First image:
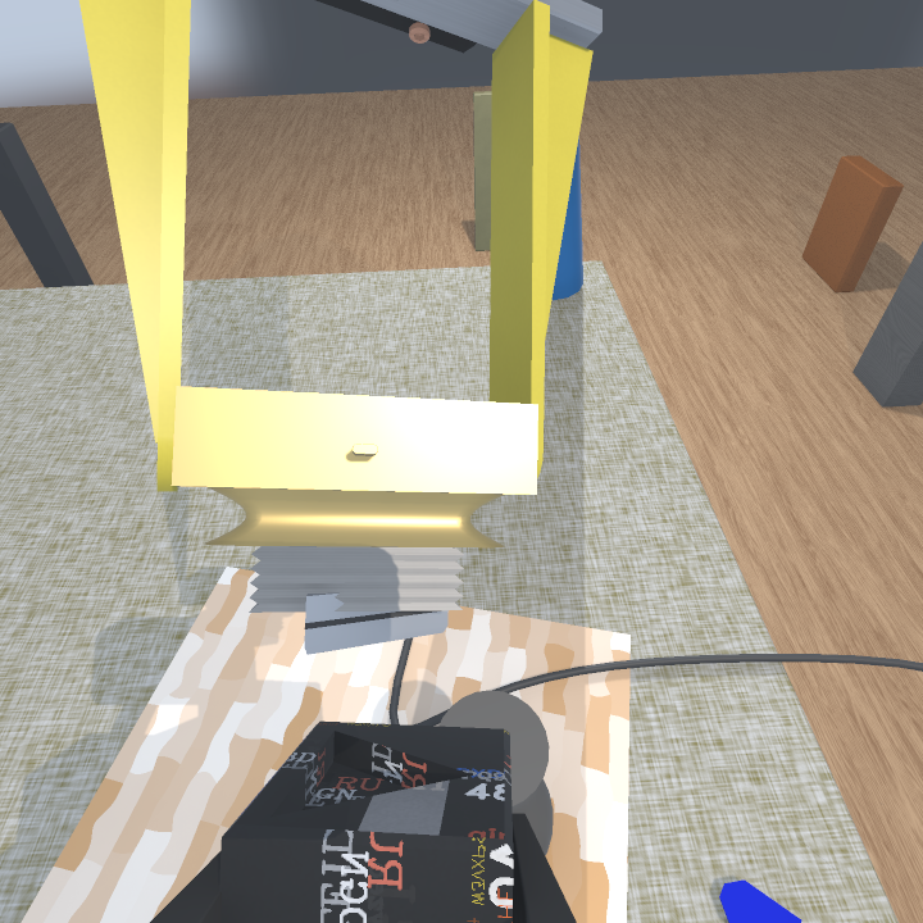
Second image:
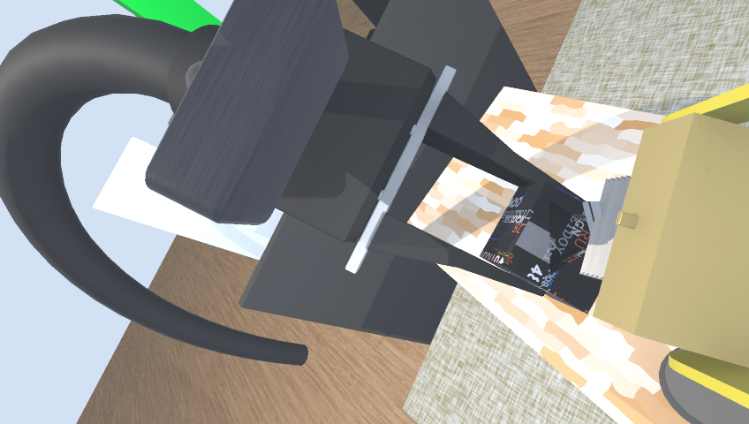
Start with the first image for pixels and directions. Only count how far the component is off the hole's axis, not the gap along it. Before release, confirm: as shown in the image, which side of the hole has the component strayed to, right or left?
Left
